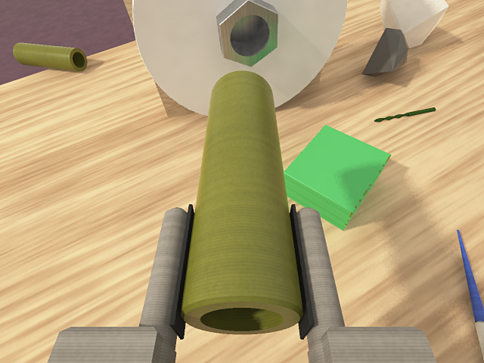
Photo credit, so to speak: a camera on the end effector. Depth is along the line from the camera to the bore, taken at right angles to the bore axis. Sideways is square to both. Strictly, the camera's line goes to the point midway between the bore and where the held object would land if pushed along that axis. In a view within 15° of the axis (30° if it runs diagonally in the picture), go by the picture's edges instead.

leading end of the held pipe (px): [241, 100]
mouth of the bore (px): [250, 36]
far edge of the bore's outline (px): [256, 54]
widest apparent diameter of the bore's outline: 43 px
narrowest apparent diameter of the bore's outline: 37 px
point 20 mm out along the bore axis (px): [257, 52]
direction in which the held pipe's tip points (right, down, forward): [0.00, -0.75, 0.66]
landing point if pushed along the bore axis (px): [207, 2]
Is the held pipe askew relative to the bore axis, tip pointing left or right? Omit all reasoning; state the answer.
right
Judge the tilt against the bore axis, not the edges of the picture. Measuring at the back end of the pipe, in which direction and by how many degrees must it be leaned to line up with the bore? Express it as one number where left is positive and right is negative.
-10°
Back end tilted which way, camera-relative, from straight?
Toward the camera.
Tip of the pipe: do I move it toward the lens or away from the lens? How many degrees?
Toward the lens, 10°
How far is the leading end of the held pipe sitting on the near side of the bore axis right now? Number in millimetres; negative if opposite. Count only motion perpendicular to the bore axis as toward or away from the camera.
31.2
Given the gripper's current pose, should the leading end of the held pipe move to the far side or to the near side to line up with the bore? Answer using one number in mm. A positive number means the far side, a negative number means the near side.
31.2
